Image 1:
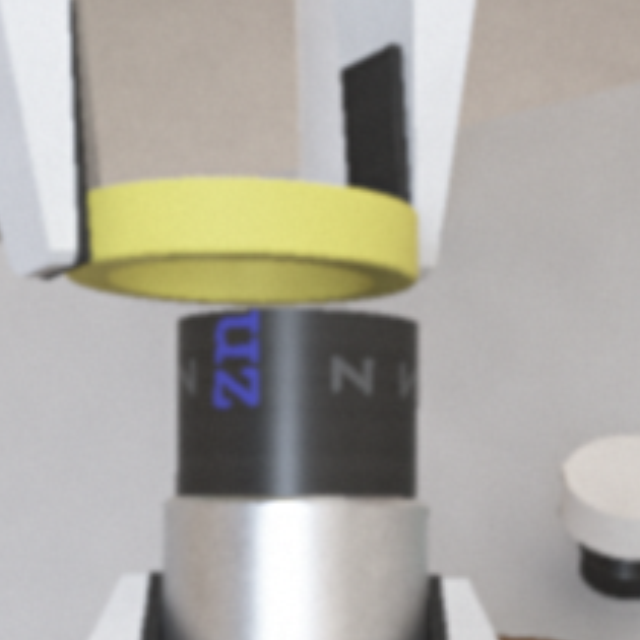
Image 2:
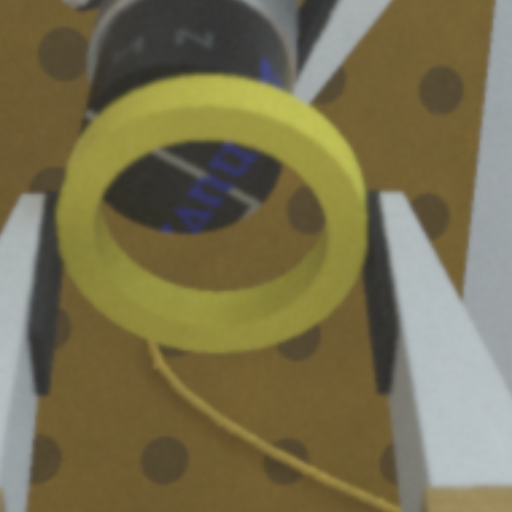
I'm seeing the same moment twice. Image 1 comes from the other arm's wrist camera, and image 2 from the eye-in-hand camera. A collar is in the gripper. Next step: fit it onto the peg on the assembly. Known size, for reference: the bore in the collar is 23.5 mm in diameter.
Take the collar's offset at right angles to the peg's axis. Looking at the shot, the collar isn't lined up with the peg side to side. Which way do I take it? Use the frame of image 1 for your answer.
Right

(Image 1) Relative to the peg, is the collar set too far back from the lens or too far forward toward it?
Too far back from the lens, 1.4 mm.
